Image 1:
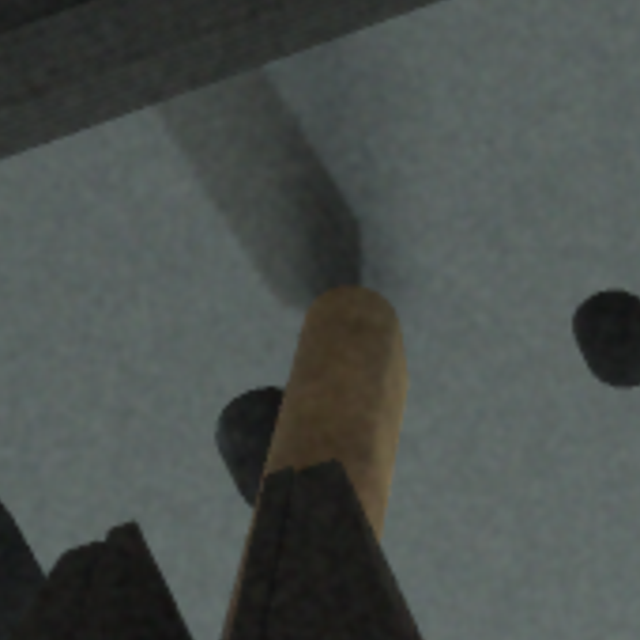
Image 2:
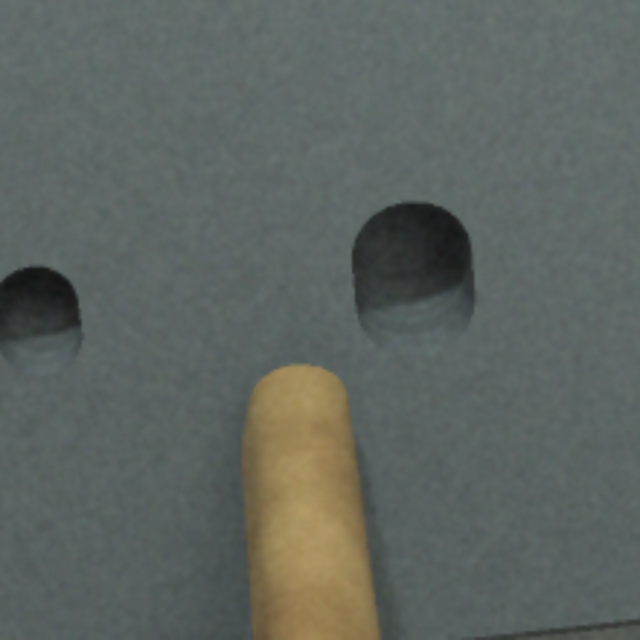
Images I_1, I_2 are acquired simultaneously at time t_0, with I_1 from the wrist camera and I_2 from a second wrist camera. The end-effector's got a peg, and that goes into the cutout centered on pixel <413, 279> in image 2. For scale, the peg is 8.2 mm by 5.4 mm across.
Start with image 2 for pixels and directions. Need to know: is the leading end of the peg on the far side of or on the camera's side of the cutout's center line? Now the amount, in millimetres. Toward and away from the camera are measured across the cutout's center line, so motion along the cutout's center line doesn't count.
5.8 mm to the far side
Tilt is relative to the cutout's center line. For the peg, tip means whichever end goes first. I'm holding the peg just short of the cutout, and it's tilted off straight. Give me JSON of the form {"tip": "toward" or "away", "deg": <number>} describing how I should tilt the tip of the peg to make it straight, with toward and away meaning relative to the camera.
{"tip": "away", "deg": 8}
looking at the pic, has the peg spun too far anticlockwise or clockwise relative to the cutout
clockwise
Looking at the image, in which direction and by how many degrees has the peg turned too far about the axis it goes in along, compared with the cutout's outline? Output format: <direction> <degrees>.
clockwise 14
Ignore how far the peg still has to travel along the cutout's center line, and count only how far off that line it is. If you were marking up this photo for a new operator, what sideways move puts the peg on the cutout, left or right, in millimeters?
Right, 7.6 mm
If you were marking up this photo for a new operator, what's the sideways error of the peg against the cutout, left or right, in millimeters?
Left, 7.6 mm
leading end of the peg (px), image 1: [356, 352]
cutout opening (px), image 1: [283, 455]
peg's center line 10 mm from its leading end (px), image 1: [337, 437]
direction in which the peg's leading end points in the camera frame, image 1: [0.01, -0.26, 0.97]
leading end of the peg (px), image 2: [294, 422]
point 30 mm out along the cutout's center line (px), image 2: [490, 632]
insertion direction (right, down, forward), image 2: [-0.06, -0.28, 0.96]
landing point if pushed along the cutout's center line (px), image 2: [291, 395]
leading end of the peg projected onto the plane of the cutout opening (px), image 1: [358, 325]
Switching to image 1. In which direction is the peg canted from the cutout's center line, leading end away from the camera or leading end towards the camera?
away
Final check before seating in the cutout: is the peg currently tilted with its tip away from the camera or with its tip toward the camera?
It is tilted with its tip 7° away from the camera.
